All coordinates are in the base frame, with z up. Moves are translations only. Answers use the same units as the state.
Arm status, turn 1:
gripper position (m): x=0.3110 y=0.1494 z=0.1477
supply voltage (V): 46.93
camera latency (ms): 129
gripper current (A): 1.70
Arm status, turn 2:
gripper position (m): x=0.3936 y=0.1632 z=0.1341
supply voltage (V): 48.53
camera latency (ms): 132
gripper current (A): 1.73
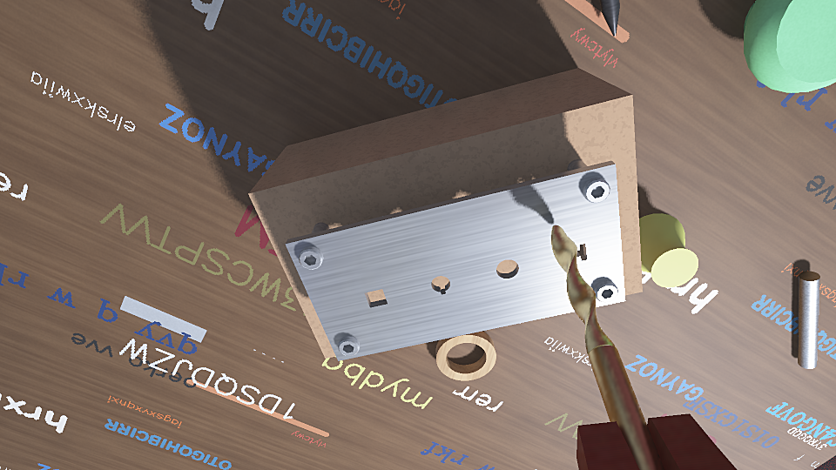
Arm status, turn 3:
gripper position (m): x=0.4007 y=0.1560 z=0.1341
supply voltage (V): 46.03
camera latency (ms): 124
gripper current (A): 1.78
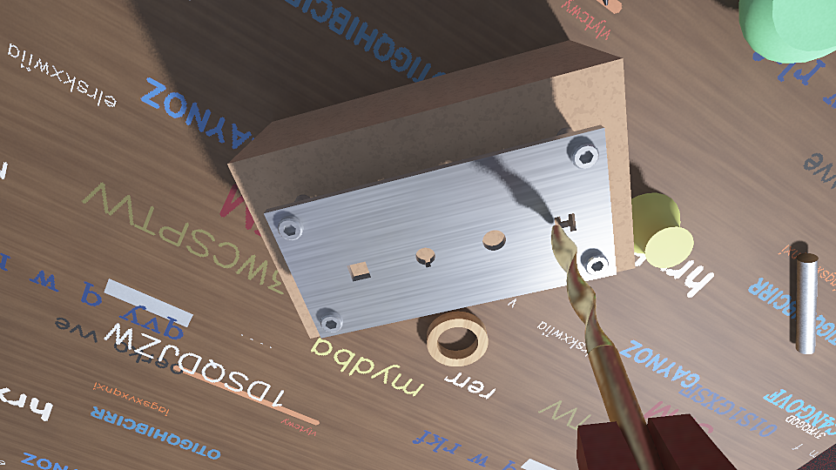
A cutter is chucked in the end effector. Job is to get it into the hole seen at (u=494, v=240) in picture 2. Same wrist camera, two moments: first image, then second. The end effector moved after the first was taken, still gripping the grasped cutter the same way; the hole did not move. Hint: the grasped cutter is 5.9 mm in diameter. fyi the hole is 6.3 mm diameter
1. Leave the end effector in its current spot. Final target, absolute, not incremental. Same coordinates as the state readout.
x=0.4007 y=0.1560 z=0.1341
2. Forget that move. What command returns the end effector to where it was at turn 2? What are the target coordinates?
x=0.3936 y=0.1632 z=0.1341
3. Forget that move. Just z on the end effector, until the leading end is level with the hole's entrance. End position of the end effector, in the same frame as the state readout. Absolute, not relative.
x=0.4007 y=0.1560 z=0.1306
